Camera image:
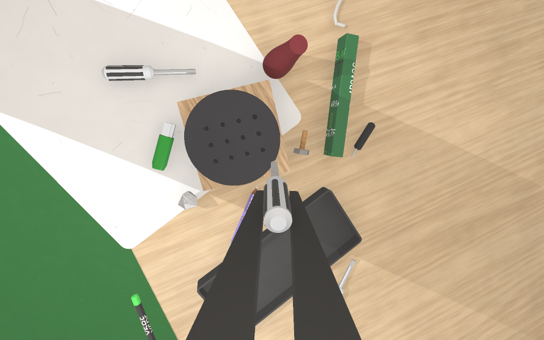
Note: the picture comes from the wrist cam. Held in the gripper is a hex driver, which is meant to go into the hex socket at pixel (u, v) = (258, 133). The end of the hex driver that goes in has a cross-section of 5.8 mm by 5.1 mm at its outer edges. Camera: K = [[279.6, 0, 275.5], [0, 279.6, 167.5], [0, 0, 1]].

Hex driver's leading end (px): [274, 163]
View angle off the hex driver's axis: 18 degrees
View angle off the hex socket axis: 5 degrees
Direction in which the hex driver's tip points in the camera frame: [-0.03, -0.32, 0.95]
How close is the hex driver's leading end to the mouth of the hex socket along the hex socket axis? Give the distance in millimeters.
Can't tell exactly from nearly end-on: about 83 to 114 mm. A side view would help.
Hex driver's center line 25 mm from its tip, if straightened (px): [274, 170]
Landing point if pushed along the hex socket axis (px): [273, 149]
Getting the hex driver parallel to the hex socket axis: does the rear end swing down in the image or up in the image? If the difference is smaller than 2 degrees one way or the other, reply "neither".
Up
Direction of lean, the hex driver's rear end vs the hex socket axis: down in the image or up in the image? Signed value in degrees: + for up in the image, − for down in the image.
-7
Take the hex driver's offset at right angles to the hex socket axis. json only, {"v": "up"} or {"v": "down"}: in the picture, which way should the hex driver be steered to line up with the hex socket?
{"v": "up"}
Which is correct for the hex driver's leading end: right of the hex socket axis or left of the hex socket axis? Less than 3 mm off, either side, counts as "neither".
Right
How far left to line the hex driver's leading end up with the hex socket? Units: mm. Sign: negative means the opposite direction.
16
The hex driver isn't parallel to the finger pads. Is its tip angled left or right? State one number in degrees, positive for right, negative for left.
-2
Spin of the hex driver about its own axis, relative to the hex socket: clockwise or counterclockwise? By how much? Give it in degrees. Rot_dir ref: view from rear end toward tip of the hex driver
Can't tell exactly from this view: probably between 47 degrees clockwise and 3 degrees clockwise. A closer look or another angle would help.
